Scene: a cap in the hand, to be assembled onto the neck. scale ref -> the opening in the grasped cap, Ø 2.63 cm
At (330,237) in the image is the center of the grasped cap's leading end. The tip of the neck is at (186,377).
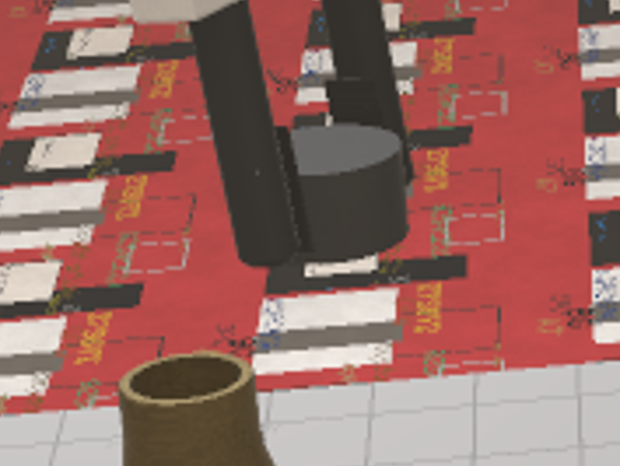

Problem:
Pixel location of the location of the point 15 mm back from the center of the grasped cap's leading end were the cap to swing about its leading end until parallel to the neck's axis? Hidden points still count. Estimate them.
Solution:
(323,165)
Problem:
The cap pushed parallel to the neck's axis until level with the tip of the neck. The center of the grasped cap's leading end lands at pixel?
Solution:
(337,311)
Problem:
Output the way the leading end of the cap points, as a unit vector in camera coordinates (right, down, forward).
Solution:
[0.05, 0.95, 0.31]
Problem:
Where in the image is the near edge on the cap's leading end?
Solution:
(335,264)
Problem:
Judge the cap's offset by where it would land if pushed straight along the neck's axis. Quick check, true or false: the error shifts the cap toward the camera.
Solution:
False
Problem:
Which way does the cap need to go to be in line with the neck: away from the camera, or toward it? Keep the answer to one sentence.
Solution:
It needs to go toward the camera.
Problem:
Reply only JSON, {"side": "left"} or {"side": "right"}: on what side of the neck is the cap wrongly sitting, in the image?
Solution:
{"side": "right"}
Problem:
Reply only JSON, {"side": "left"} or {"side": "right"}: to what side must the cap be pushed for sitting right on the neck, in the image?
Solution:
{"side": "left"}
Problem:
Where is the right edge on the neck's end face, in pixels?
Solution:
(251,370)
